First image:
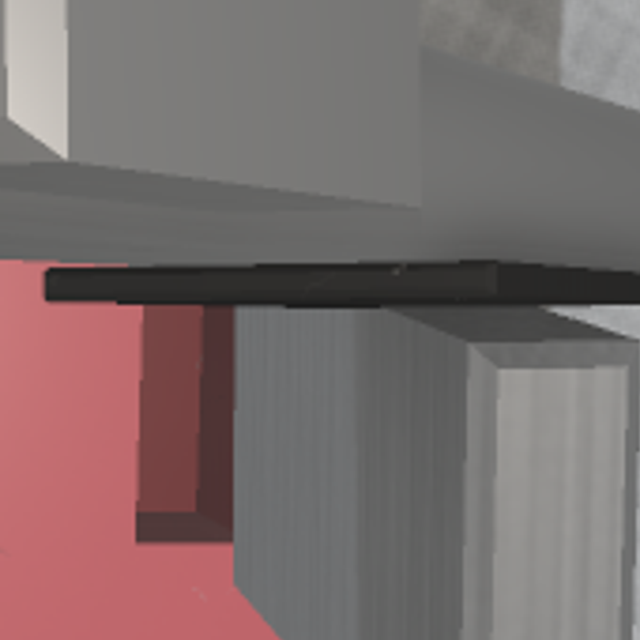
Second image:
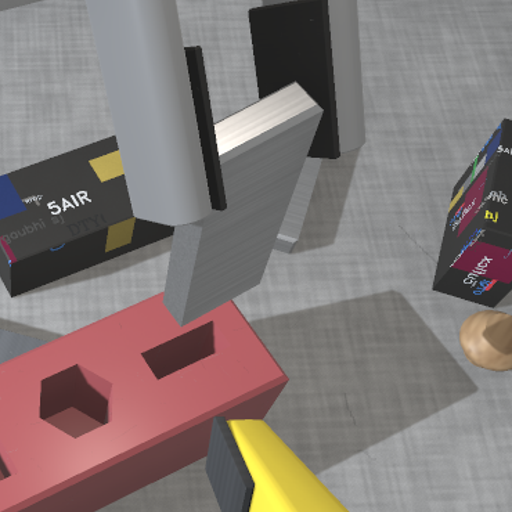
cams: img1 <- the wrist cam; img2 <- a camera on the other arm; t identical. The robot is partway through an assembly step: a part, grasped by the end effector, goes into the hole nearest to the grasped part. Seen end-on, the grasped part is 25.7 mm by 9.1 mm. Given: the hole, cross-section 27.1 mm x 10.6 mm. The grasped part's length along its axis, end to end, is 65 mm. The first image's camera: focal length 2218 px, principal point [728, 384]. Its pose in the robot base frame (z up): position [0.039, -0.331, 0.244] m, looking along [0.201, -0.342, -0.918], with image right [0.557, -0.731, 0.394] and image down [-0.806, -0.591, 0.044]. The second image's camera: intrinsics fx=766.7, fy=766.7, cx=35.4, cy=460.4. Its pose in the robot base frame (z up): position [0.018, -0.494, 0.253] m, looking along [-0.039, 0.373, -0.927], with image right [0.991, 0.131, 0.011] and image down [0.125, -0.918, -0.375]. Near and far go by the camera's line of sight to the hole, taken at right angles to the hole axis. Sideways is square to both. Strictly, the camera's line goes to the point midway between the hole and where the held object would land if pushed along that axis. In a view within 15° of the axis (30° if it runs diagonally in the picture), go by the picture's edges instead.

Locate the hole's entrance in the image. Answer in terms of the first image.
[200, 393]
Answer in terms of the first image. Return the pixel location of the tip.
[291, 413]
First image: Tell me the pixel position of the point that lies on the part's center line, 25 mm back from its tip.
[368, 467]
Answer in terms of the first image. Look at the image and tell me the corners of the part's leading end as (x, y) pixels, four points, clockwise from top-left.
[248, 262], [336, 262], [332, 560], [245, 564]
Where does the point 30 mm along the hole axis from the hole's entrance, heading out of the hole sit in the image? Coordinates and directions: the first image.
[268, 411]
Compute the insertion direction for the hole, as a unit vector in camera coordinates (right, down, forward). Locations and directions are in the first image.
[-0.39, -0.04, 0.92]
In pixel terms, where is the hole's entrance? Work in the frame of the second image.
[185, 349]
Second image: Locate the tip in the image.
[210, 295]
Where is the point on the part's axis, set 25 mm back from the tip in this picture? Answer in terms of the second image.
[225, 240]
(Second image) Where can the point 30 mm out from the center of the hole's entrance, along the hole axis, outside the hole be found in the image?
[206, 294]
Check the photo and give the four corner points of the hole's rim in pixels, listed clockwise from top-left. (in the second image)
[140, 353], [213, 320], [231, 345], [157, 380]
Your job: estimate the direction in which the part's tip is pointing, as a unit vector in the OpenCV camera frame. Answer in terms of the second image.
[0.07, 0.34, 0.94]
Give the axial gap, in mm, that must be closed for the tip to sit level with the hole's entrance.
31.6 mm
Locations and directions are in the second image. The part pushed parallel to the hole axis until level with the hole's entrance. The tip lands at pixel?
[188, 353]
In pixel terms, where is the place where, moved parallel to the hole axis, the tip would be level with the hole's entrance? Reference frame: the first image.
[216, 394]
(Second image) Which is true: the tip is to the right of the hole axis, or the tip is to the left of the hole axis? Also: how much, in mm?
1.1 mm right
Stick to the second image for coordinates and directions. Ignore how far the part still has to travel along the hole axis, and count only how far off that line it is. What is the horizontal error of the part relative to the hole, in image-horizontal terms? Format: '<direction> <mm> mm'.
right 1.1 mm
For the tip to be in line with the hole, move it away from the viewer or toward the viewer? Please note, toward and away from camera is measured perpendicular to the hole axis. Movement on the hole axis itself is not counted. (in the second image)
away
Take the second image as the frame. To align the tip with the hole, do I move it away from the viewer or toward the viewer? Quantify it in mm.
1.0 mm away
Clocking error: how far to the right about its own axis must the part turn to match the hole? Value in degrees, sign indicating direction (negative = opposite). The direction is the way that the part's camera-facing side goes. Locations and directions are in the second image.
-2
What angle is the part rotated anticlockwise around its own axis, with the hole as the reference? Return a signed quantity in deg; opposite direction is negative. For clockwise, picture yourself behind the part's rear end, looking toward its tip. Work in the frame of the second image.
+2
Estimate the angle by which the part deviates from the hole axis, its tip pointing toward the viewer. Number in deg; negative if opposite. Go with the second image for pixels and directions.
-4
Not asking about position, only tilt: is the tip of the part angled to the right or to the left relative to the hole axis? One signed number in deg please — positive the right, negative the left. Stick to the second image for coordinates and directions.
+3
